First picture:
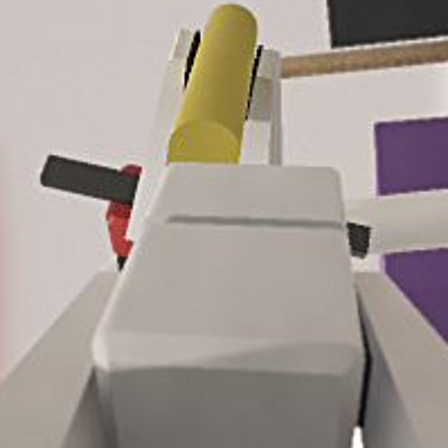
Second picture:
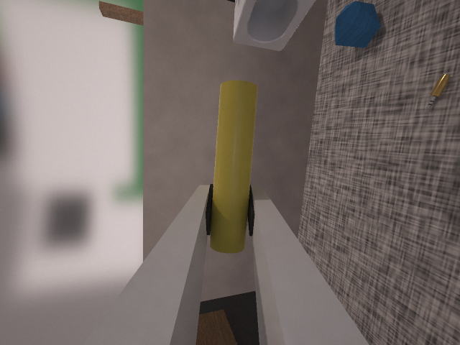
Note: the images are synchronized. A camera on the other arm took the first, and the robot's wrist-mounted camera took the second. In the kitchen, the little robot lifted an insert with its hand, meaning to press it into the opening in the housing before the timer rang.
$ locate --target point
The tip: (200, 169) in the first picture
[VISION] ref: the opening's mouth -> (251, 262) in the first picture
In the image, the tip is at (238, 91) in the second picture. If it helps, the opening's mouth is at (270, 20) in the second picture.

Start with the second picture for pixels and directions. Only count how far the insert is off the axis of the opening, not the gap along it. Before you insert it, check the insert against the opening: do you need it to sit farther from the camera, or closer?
Farther
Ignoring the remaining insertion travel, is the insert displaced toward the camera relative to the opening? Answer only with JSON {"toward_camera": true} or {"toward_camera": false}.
{"toward_camera": true}
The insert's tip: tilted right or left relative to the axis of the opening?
Right
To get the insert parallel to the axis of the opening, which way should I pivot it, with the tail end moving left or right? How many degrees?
Right, 2.4 deg
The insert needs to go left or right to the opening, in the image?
Right
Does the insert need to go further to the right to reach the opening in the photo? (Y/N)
Y
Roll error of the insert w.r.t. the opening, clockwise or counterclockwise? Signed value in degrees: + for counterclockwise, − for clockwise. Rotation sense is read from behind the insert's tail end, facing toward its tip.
+11.4
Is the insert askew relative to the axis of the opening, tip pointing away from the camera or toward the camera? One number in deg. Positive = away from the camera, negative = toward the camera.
-8.6
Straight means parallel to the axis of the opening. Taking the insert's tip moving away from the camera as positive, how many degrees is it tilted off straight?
-8.6°
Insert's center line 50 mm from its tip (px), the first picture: (226, 56)
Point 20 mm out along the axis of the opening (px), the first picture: (258, 199)
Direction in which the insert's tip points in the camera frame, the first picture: [-0.08, 0.62, -0.78]
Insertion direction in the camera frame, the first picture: [-0.08, 0.49, -0.87]
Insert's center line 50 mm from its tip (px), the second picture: (228, 223)
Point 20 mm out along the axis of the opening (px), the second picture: (269, 69)
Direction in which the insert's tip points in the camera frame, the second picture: [0.07, -0.99, -0.07]
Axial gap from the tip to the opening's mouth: 29.5 mm
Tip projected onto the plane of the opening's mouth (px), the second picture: (242, 16)
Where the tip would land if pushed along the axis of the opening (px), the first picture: (174, 254)
